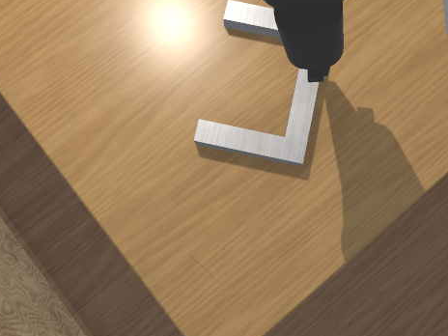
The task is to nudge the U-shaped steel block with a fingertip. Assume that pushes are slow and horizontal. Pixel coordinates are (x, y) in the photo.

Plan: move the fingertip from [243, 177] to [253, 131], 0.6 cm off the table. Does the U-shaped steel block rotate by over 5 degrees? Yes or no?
No
